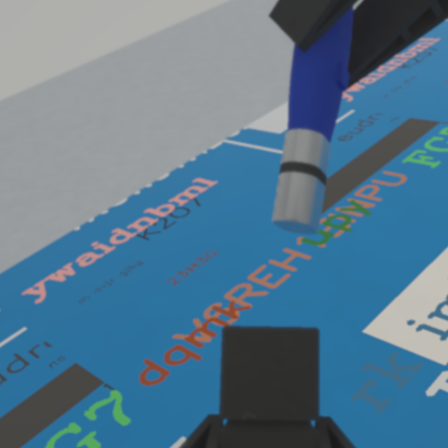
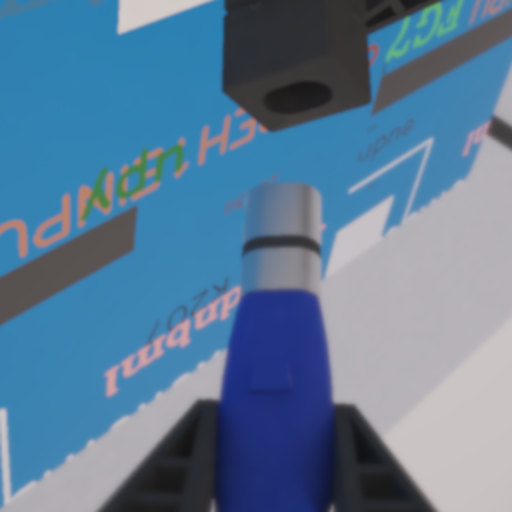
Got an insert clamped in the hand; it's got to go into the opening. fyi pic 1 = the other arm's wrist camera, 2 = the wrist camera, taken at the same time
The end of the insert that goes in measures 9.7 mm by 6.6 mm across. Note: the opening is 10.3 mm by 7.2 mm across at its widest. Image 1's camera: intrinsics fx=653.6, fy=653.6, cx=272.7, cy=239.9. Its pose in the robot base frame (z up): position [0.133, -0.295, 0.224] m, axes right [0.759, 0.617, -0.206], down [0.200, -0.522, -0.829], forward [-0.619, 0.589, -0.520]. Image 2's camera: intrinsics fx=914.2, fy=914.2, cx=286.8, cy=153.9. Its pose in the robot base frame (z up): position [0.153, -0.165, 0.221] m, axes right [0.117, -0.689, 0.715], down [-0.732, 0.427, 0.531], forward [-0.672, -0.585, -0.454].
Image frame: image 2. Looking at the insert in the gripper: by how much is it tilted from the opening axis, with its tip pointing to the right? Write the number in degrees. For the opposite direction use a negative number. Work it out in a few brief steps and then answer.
Tip at (283, 196)
30 mm back along its center line: (275, 427)
If it were straight, that would be at (285, 438)
The difference has a component of 9.4 px to the left
At about 9.1 px/mm, that's 9.4 / 9.1 = 1.0 mm
Its back end leans asin(1.0 / 30) = 2° that way, so its tip points to the right
Answer: 2
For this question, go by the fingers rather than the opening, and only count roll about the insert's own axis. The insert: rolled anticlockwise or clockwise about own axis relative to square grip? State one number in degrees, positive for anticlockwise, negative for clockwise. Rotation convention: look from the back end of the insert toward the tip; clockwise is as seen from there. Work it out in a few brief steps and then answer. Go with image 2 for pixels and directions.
Across its tip, its midline runs from (248, 198) to (318, 194)
Square in the fingers, that would run from (247, 195) to (318, 197)
So it's rolled about 9° anticlockwise
Answer: 9
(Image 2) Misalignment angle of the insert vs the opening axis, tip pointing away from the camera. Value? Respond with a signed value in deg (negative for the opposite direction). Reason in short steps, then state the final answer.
If it were straight, the insert would be seen about 64° from end-on
It's seen about 56° from end-on
Its back end leans 64 - 56 = 8° nearer to the camera, so its tip points further from the camera
Answer: 8
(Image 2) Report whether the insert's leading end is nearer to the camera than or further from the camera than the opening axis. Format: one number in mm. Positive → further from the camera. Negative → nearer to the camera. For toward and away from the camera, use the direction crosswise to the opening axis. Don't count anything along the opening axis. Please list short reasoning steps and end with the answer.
Image 2: tip at (283, 196), opening at (297, 98)
Image 1: tip at (295, 227), opening at (270, 331)
Let g be the gap along the axis, d the offset away from image 2's camera, and s the offset to the right in image 2
s ≈ -2.1 mm
In image 2 it looks 12.5 mm out along the axis: 0.85 g + 0.53 d + 0.01 s = 12.5
In image 1 it looks 3.6 mm across the axis (right is positive): -0.88 d - 0.48 s = 3.6
Solving: g = 16.6 mm, d = -2.9 mm
Answer: -2.9
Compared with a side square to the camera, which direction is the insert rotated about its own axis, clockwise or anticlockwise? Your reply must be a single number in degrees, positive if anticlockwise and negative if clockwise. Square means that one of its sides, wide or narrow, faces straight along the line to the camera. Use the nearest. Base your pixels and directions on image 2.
9
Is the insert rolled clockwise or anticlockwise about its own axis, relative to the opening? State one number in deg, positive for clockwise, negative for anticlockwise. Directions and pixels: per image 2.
22
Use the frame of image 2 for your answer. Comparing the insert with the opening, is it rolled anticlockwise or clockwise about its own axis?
clockwise
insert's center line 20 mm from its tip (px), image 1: (313, 111)
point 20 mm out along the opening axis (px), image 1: (273, 206)
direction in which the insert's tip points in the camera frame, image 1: [-0.15, 0.97, -0.18]
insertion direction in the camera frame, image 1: [-0.02, 0.98, -0.22]
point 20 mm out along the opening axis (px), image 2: (299, 229)
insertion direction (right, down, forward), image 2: [-0.01, -0.88, 0.48]
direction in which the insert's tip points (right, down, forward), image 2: [0.03, -0.80, 0.59]
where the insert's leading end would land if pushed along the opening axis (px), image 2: (282, 86)
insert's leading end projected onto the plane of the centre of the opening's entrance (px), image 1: (294, 331)
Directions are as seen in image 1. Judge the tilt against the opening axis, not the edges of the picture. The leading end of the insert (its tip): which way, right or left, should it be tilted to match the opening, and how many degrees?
Right, 8°
